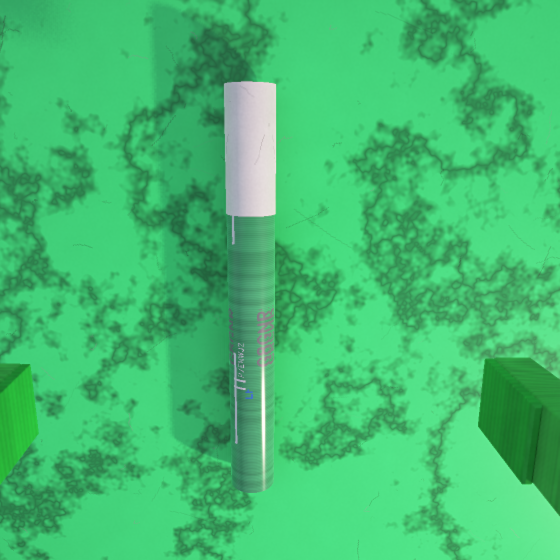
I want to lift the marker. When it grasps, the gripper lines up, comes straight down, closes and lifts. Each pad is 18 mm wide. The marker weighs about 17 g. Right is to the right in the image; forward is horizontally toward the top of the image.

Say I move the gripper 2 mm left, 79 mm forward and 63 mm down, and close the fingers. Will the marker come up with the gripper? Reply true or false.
true

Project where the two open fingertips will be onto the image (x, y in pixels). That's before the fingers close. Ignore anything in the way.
(82, 73) and (419, 76)

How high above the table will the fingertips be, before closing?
4 mm
